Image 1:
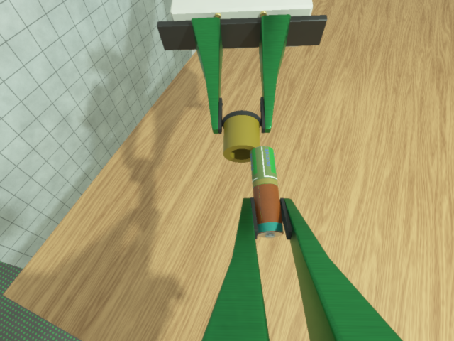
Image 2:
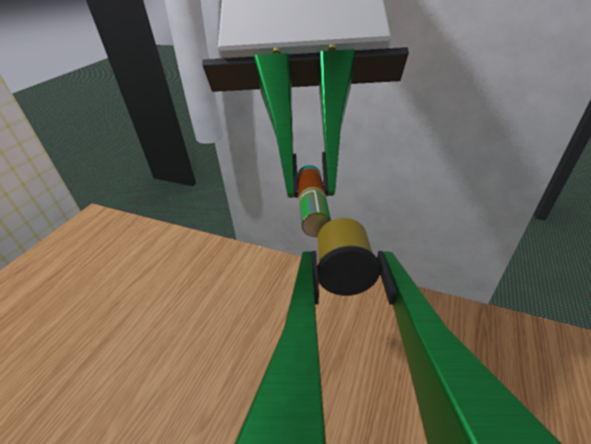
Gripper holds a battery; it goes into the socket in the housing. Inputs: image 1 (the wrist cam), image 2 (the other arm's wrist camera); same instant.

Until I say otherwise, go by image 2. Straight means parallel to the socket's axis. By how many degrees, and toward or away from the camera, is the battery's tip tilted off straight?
2 degrees, away from the camera.
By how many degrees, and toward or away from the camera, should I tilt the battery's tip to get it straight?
2 degrees, toward the camera.
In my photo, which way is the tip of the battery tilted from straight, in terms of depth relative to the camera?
Away from the camera
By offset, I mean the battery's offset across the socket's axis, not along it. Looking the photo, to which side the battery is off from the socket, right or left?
Left
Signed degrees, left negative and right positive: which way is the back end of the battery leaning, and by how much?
-2°
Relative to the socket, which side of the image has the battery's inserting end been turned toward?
Right
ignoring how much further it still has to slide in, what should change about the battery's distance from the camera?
make it farther
